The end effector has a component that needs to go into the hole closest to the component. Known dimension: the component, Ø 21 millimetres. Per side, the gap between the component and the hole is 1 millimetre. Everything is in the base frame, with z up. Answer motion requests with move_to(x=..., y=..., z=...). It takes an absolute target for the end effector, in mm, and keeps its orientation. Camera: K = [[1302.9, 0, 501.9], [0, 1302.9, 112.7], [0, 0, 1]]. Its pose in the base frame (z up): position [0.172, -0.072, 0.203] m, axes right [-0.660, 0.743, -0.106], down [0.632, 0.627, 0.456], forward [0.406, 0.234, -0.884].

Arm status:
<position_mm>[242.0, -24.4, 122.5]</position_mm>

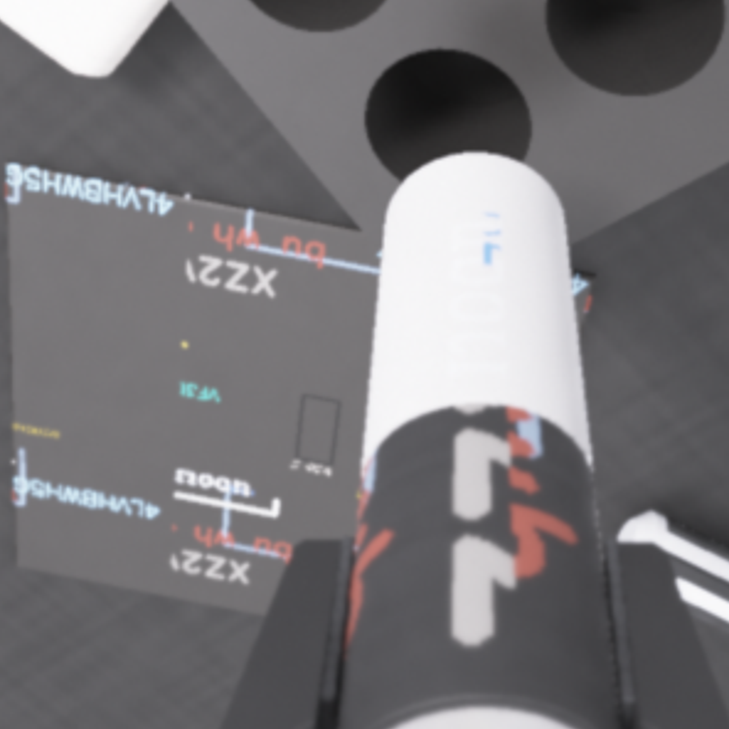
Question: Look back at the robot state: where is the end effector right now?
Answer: [242.0, -24.4, 122.5]
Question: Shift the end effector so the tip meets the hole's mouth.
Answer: move_to(x=247.0, y=-29.4, z=96.7)
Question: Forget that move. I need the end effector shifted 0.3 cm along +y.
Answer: move_to(x=242.0, y=-21.4, z=122.5)
